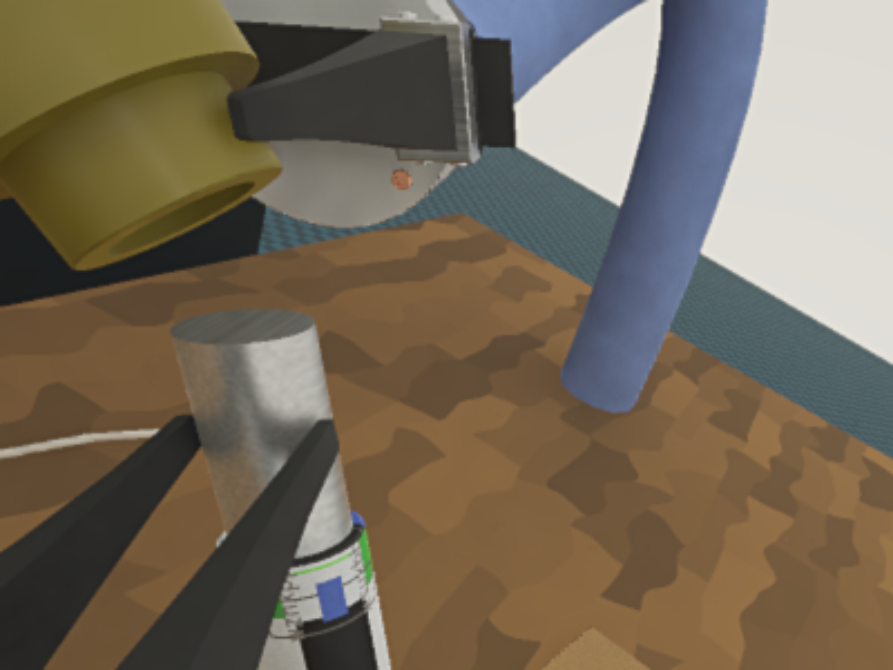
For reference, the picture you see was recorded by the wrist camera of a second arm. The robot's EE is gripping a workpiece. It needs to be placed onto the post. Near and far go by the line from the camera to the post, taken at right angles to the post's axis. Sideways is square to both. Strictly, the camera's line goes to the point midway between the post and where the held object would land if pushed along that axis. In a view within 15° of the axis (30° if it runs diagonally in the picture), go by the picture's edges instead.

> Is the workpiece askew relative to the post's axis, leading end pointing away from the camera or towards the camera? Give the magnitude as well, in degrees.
Towards, 16 degrees

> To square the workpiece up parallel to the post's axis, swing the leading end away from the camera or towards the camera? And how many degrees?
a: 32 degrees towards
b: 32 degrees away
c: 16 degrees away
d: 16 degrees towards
c

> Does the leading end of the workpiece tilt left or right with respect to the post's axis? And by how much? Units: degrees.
Right, 24 degrees

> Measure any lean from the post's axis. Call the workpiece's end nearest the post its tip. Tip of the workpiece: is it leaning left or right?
Right.

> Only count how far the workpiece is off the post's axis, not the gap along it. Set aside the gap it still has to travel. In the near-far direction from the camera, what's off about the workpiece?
It's too near the camera.

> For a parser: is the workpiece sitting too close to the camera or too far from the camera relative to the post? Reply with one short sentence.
It is too close to the camera.

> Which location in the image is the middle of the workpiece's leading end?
(183, 218)

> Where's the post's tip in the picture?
(244, 325)

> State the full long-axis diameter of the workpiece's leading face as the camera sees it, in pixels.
234 px

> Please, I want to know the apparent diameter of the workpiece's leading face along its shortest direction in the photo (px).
30 px

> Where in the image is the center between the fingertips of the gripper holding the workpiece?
(47, 108)

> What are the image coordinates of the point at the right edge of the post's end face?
(314, 320)

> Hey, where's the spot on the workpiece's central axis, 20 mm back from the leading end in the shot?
(67, 60)

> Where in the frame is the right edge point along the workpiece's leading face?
(284, 169)

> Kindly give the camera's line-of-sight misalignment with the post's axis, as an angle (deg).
75 degrees

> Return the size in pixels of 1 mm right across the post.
7.6

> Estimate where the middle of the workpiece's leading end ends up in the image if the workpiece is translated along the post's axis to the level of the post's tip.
(213, 336)

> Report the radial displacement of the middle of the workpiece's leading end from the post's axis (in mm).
6.0 mm
